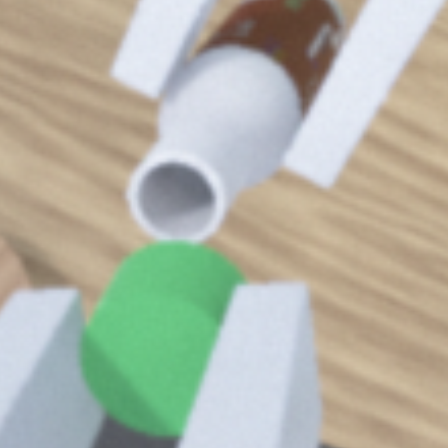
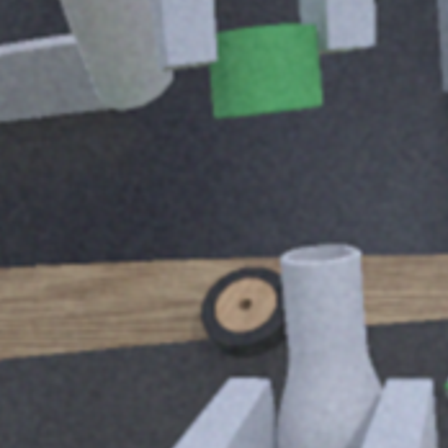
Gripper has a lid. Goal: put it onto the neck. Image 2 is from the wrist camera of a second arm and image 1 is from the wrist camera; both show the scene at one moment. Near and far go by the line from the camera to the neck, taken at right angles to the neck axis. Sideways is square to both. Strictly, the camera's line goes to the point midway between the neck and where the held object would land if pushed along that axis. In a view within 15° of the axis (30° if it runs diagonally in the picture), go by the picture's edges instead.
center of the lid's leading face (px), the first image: [182, 308]
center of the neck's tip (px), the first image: [176, 200]
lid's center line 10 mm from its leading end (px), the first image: [161, 357]
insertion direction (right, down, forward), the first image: [0.01, -0.40, 0.92]
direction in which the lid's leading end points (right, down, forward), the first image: [-0.02, -0.42, 0.91]
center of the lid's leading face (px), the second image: [268, 111]
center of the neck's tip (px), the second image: [320, 254]
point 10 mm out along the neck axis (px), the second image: [315, 186]
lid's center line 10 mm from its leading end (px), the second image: [263, 42]
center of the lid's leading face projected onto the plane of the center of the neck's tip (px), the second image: [278, 255]
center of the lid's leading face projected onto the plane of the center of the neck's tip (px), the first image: [225, 226]
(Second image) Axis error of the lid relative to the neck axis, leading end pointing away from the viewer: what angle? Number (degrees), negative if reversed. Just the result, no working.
-1
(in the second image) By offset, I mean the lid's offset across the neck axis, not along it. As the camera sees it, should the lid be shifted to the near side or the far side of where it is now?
the near side
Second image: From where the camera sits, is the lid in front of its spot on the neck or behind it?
behind
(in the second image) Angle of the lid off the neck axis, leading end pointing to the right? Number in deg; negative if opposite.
2
